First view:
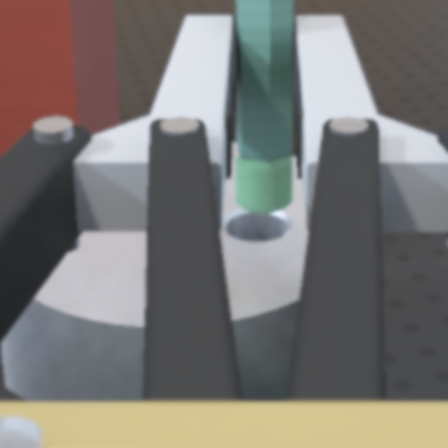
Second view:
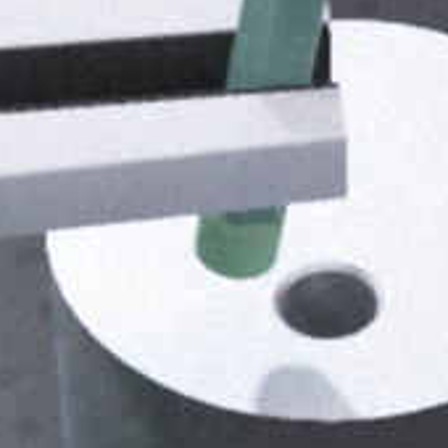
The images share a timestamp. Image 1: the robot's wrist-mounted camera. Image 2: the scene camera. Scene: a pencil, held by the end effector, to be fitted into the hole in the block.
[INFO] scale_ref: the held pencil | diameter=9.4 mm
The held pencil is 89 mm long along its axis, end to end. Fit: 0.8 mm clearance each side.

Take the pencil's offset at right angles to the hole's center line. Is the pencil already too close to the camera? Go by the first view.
Yes

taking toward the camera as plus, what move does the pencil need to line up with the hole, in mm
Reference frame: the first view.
-10.3 mm

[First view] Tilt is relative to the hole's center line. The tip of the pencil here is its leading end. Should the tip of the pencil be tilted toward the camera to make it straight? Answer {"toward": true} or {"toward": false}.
{"toward": false}

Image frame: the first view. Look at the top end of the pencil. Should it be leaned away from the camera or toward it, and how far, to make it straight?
Toward the camera, 10.0 degrees

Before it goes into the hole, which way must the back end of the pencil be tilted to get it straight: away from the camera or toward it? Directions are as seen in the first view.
The back end must be tilted 10.0° toward the camera.

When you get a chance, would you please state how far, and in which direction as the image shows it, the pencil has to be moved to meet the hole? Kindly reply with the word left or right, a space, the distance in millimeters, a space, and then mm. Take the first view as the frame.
left 1.1 mm

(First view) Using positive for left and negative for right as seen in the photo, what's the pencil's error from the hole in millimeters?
-1.1 mm

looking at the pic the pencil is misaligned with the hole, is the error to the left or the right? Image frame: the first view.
to the right
